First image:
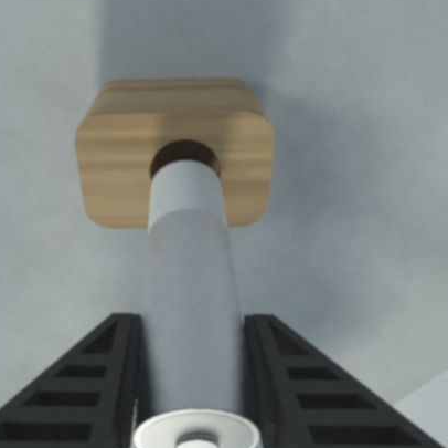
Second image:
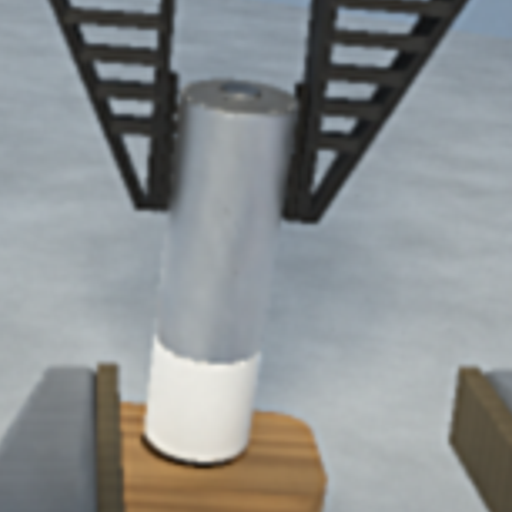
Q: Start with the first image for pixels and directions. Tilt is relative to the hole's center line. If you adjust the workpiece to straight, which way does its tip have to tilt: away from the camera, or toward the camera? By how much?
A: Away from the camera, 7.1 degrees
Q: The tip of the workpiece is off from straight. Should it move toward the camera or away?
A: away
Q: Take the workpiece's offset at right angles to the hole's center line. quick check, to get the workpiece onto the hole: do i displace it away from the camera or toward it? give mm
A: toward the camera, 3.6 mm
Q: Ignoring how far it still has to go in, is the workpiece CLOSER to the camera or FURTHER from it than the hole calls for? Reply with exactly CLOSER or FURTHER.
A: FURTHER
